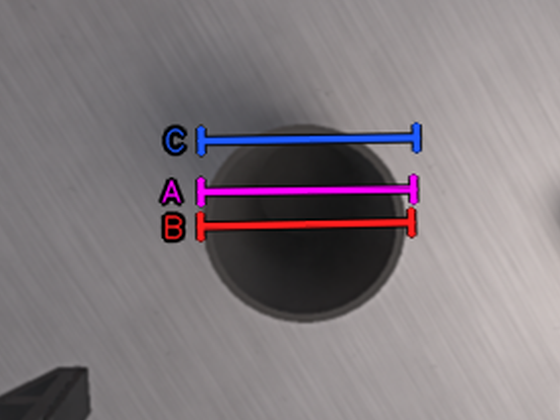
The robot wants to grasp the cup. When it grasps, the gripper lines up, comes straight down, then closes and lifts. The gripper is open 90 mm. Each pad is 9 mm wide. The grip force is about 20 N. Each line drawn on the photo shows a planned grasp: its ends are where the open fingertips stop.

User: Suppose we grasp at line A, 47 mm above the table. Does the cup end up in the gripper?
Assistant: Yes.
